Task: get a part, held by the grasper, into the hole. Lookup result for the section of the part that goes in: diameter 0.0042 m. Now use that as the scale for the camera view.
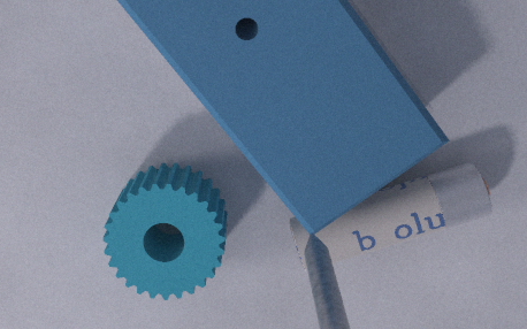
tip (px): (311, 234)
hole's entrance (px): (246, 29)
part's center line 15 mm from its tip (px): (323, 283)
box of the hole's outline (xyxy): [235, 17, 258, 40]
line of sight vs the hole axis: 13 degrees
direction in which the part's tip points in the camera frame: [0.00, -0.29, 0.96]
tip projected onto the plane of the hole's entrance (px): (283, 144)

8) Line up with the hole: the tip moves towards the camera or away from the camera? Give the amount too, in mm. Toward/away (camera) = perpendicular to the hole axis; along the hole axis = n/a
28.8 mm towards

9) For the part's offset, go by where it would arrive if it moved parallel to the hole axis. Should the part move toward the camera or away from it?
toward

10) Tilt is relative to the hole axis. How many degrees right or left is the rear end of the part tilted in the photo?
2° left.

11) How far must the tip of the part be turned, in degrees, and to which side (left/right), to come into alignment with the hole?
2 degrees, left
